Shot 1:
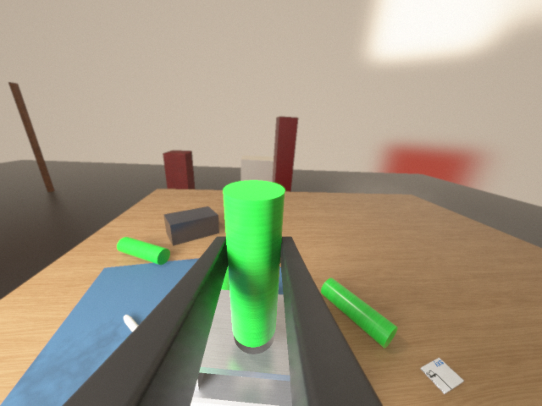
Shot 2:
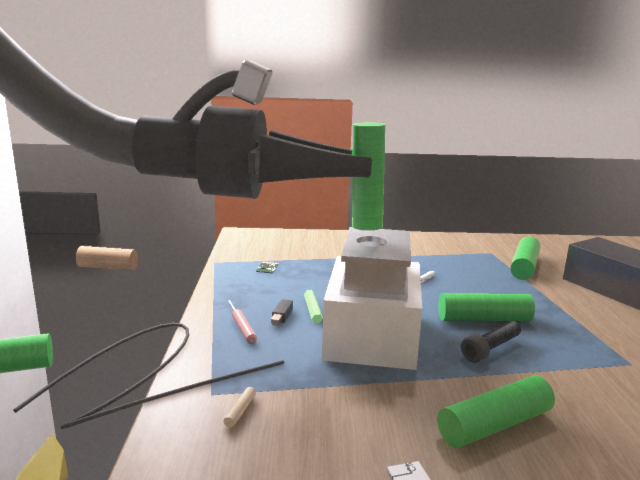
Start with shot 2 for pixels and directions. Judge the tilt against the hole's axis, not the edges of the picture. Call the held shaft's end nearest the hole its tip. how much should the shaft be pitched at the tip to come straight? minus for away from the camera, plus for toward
-2°
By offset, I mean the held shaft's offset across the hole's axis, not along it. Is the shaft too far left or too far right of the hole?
left
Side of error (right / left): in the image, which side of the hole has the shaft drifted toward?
Left
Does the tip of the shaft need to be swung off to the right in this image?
No.
